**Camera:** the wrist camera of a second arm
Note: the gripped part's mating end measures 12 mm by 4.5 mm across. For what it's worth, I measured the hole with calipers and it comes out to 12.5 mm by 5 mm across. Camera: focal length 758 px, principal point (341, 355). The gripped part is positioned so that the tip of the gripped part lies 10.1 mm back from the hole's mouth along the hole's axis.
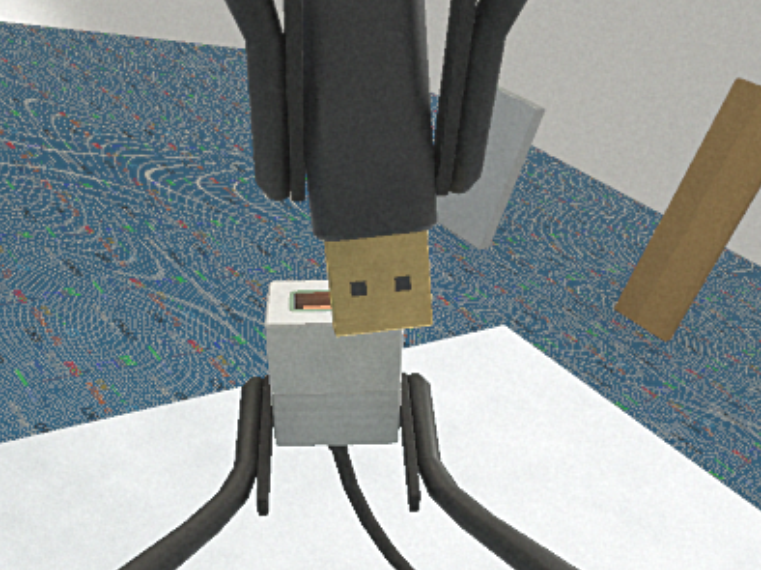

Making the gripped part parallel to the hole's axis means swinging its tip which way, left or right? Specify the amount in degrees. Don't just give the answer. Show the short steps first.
Tip at (382, 326)
30 mm back along its center line: (360, 68)
If it were straight, that would be at (387, 77)
The difference has a component of 25.1 px left
At about 9.48 px/mm, that's 25.1 / 9.48 = 2.6 mm
Its back end leans asin(2.6 / 30) = 5° that way, so its tip points right
Final answer: Left, 5°
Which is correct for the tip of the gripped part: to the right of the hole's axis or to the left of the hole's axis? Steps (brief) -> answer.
Tip at (382, 326), hole at (333, 300)
Gap along the axis ≈ 10.1 mm
Pushed straight in, it lands at (380, 390)
Its miss has a component of 46.5 px right
Scale that way ≈ 6.97 px/mm
Offset = 46.5 / 6.97 = 6.7 mm
Final answer: Right
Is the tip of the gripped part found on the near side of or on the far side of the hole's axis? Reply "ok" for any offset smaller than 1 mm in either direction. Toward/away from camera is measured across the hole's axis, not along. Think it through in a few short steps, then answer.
Tip at (382, 326), hole at (333, 300)
Gap along the axis ≈ 10.1 mm
Pushed straight in, it lands at (380, 390)
Its miss has a component of 90.0 px to the near side
Scale that way ≈ 3.98 px/mm
Offset = 90.0 / 3.98 = 22.6 mm
Final answer: Near side
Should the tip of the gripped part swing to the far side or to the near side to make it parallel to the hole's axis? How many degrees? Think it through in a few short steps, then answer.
If it were straight, the gripped part would be seen about 56° from end-on
It's seen about 73° from end-on
Its back end leans 73 - 56 = 17° to the far side, so its tip points to the near side
Final answer: Far side, 17°
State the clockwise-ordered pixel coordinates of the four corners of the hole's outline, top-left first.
(294, 292), (372, 291), (374, 307), (293, 309)
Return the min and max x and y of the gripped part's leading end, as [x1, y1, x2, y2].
[332, 316, 433, 337]
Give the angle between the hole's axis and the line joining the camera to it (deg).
58°
